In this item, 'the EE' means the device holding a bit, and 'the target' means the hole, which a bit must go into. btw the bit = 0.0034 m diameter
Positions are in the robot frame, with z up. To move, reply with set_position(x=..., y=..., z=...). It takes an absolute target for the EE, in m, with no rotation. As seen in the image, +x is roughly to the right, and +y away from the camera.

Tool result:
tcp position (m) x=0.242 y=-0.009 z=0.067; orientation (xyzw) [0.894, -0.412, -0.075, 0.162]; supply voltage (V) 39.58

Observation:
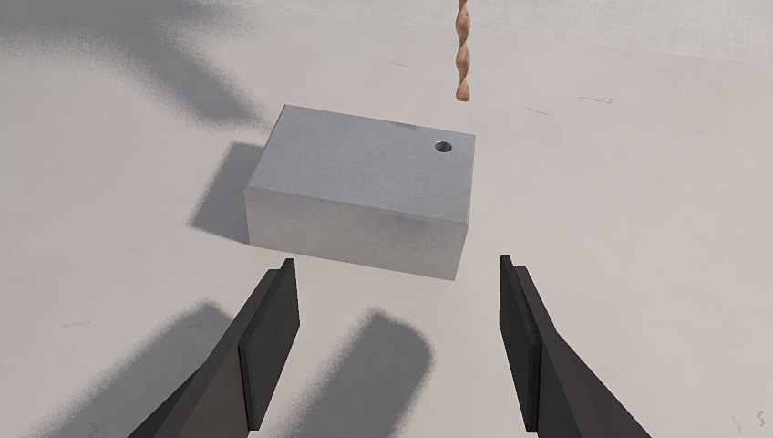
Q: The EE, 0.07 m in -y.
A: set_position(x=0.242, y=-0.079, z=0.067)

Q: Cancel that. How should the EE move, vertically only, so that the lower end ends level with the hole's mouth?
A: set_position(x=0.242, y=-0.009, z=0.054)
